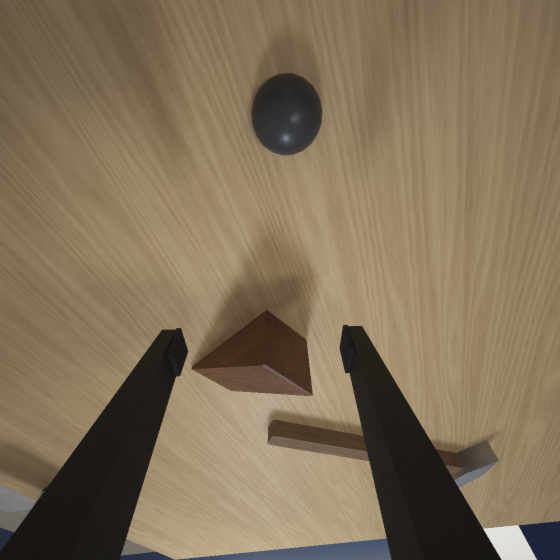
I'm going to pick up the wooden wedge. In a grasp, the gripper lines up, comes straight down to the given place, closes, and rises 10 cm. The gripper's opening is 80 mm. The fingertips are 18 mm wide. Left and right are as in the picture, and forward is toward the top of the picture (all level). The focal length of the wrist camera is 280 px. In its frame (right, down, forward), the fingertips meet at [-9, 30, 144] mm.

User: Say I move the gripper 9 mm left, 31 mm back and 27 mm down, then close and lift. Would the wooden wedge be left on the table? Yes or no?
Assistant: Yes

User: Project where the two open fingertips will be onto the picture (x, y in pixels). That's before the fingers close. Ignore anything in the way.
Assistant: [191, 342] and [313, 339]

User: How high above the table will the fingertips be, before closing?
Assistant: 27 mm
